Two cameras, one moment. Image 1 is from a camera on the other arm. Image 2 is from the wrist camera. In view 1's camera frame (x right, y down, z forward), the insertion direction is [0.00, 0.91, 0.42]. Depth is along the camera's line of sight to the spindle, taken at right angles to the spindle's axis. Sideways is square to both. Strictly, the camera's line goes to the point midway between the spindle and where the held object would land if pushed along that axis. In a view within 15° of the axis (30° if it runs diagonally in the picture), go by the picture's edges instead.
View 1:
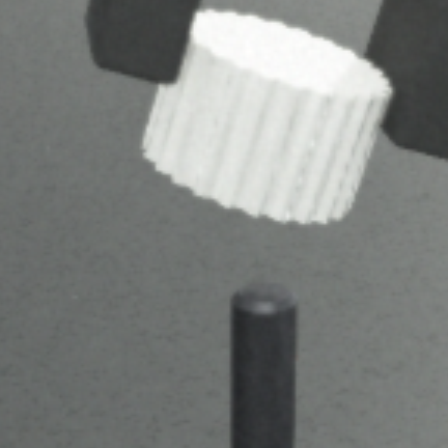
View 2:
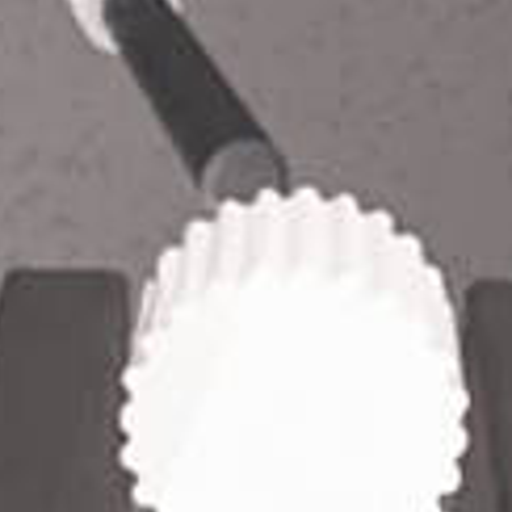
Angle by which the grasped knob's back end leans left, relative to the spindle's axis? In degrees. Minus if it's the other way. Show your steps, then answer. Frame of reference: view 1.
Leading end at (246, 174)
10 mm back along its center line: (276, 85)
If it were straight, that would be at (246, 80)
The difference has a component of 29.3 px right
At about 9.93 px/mm, that's 29.3 / 9.93 = 3.0 mm
Its back end leans asin(3.0 / 10) = 17° that way, so its leading end points left
Final answer: -17
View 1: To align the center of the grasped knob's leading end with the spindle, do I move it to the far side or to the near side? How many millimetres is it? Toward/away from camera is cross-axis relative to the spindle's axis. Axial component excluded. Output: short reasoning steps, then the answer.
View 1: leading end at (246, 174), spindle at (264, 292)
View 2: leading end at (295, 335), spindle at (248, 185)
Let g be the gap along the axis, d the offset away from view 1's camera, and s the offset to the right in view 1
s ≈ -1.9 mm
In view 1 it looks 12.1 mm out along the axis: 0.92 g + 0.4 d = 12.1
In view 2 it looks -3.0 mm across the axis (right is positive): -0.62 d - 0.78 s = -3.0
Solving: g = 10.0 mm, d = 7.2 mm
Final answer: 7.2 mm to the near side
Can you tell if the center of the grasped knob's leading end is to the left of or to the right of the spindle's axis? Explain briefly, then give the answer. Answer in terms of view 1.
Leading end at (246, 174), spindle at (264, 292)
Gap along the axis ≈ 10.1 mm
Pushed straight on, it lands at (246, 264)
Its miss has a component of 18.5 px left
Scale that way ≈ 9.62 px/mm
Offset = 18.5 / 9.62 = 1.9 mm
Final answer: Left
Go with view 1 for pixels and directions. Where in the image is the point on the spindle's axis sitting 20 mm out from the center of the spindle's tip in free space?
(266, 102)
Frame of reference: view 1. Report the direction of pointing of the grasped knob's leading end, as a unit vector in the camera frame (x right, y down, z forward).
[-0.29, 0.87, 0.41]
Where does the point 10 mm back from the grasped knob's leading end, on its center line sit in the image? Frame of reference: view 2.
(293, 403)
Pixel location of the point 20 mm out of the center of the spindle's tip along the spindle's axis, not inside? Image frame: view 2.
(326, 305)
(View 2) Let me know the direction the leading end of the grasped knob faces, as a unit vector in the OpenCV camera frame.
[0.01, -0.23, 0.97]
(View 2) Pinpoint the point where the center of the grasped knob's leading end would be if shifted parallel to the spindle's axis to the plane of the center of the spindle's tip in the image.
(258, 274)
